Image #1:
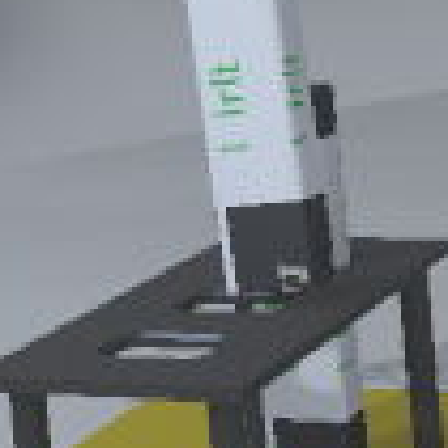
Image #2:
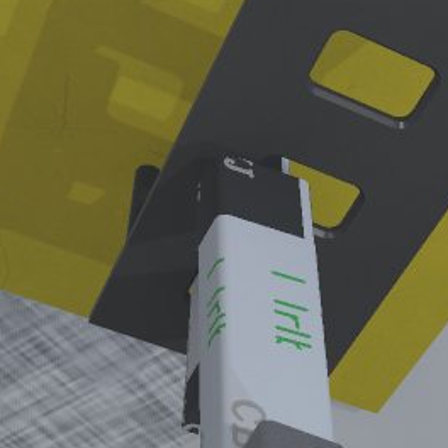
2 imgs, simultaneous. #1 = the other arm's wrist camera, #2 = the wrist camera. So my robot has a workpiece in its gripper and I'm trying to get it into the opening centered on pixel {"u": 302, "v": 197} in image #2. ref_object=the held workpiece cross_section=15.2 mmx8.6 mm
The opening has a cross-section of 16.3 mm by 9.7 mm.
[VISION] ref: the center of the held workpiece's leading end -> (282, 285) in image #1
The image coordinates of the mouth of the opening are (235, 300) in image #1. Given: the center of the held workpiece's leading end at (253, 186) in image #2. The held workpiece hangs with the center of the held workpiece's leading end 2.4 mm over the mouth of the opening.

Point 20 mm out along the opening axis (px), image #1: (223, 169)
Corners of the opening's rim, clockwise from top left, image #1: (172, 308), (203, 290), (298, 292), (270, 310)
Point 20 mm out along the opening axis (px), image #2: (304, 283)
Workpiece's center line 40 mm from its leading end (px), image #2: (265, 399)
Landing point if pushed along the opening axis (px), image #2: (253, 176)
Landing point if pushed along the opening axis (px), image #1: (283, 301)
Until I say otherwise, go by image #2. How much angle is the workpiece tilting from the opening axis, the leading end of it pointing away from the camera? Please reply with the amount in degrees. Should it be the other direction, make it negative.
-6
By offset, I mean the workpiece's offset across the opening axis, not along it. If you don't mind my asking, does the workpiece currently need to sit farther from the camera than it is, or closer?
farther
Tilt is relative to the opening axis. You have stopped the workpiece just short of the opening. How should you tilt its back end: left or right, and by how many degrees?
Left, 3°
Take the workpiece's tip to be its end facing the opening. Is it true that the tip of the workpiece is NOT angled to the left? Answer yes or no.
no
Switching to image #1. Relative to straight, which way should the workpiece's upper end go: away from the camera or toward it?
Its upper end should go toward the camera.
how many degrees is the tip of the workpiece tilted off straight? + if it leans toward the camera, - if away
+6°
